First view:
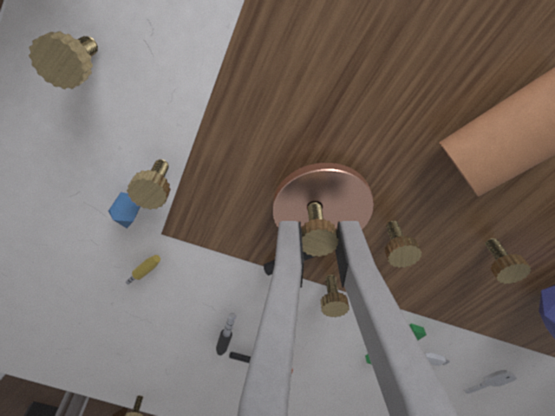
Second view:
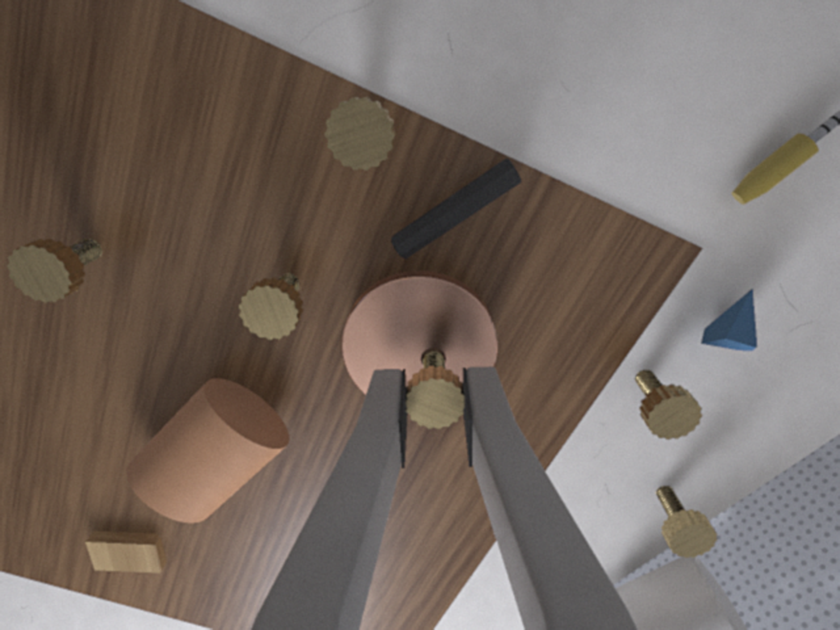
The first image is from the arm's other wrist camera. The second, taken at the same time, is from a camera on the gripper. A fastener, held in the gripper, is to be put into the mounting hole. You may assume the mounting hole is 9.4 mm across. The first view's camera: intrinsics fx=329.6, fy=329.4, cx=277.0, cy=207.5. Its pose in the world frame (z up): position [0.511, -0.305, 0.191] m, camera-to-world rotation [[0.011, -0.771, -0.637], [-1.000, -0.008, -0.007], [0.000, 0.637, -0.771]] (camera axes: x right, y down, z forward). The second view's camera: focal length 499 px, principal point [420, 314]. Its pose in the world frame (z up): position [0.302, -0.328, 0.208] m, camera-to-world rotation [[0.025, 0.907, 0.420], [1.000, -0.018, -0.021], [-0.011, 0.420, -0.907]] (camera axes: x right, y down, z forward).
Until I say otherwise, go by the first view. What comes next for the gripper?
It's lined up and straight, so push it straight in.
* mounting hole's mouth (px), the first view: [314, 207]
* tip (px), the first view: [314, 208]
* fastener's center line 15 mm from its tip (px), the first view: [316, 226]
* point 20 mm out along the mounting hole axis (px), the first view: [318, 231]
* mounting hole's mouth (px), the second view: [433, 358]
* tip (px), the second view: [434, 360]
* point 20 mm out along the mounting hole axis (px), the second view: [434, 388]
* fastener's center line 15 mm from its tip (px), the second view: [434, 383]
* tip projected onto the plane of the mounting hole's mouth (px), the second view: [433, 359]
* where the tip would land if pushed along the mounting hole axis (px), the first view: [314, 206]
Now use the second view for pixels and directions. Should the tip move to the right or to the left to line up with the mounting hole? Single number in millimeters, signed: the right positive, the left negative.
0
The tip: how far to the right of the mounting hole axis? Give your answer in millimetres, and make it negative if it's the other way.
0
